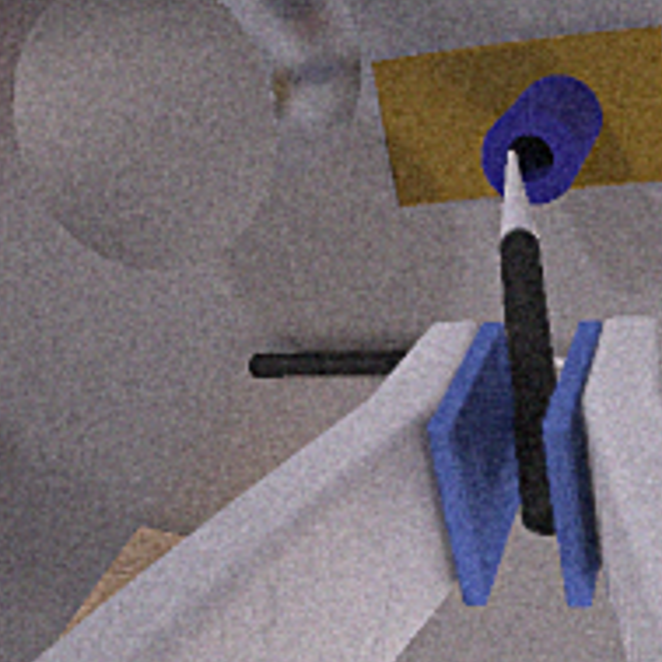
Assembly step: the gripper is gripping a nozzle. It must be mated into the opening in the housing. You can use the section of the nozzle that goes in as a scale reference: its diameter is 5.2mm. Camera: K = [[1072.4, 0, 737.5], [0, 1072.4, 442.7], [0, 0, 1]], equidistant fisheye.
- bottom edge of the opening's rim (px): (531, 182)

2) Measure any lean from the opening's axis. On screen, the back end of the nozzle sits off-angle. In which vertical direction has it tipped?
Down

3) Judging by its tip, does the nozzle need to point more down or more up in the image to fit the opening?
down
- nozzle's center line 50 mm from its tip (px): (529, 348)
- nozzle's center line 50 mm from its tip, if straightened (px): (418, 277)
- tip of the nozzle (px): (511, 153)
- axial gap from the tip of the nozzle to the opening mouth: 1.09 cm
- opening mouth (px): (529, 158)
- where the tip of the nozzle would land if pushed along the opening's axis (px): (525, 135)

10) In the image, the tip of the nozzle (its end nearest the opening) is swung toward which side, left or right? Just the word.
left

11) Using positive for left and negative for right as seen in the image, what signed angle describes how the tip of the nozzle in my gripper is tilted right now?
13°

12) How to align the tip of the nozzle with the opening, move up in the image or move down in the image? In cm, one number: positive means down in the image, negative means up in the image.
0.40

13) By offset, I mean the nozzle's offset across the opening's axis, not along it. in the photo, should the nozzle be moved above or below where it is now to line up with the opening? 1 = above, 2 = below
2
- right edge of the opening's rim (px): (553, 158)
